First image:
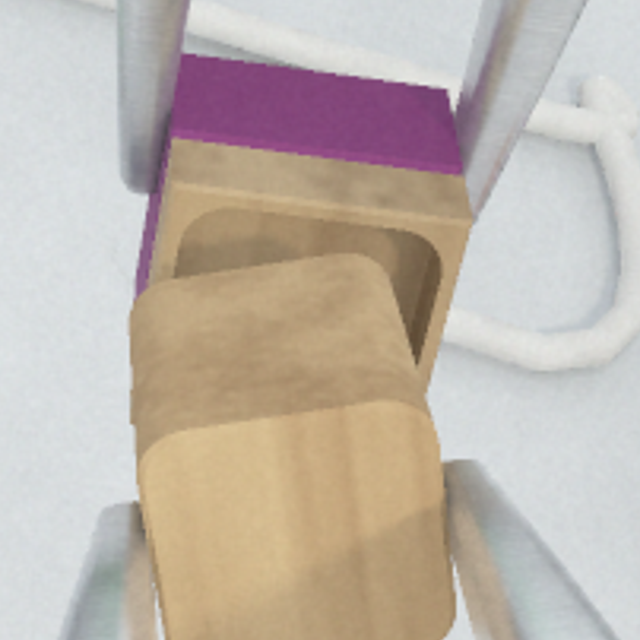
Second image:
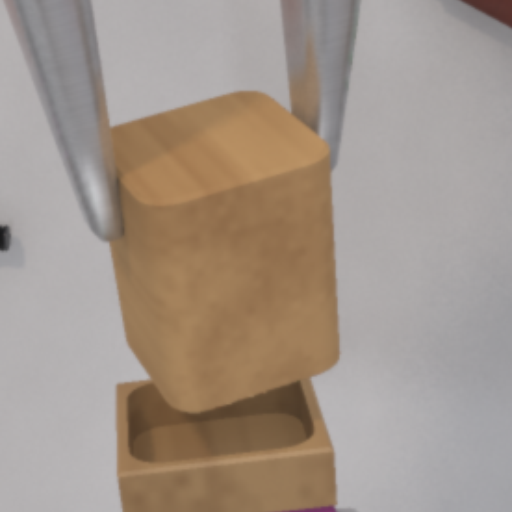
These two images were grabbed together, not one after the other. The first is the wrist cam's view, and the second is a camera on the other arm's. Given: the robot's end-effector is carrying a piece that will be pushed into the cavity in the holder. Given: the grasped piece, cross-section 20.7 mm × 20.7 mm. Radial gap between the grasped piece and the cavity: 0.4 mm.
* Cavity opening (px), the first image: (295, 329)
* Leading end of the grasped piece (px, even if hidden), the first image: (270, 382)
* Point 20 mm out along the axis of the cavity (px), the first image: (306, 480)
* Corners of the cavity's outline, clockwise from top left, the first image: (186, 201), (452, 236), (396, 447), (148, 416)
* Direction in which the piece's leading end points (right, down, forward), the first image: [-0.03, -0.46, 0.89]
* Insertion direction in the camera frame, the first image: [0.02, -0.59, 0.81]
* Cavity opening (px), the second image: (216, 413)
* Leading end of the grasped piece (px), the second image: (230, 349)
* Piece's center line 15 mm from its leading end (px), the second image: (217, 233)
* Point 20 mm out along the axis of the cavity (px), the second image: (200, 252)
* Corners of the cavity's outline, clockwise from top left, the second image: (126, 385), (295, 364), (319, 443), (129, 466)
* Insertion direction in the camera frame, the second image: [0.12, 0.86, 0.50]
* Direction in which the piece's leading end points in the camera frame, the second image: [0.14, 0.76, 0.63]
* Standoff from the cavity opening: 7.9 mm
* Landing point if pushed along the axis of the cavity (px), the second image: (236, 410)
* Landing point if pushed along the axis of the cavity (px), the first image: (267, 325)
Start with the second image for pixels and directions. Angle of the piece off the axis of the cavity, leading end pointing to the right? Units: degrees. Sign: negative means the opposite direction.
1
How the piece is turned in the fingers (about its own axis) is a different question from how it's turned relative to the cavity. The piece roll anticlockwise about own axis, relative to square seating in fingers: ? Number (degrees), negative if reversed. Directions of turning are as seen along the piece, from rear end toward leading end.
1
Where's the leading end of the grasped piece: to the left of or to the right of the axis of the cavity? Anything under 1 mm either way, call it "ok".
Right
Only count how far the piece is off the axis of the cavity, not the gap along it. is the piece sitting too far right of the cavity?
yes
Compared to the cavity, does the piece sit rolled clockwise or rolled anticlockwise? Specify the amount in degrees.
17° anticlockwise
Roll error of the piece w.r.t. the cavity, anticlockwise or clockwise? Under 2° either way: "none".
Anticlockwise
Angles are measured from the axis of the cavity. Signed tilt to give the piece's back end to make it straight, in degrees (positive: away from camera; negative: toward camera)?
+9°
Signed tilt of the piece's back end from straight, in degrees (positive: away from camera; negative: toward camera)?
-9°
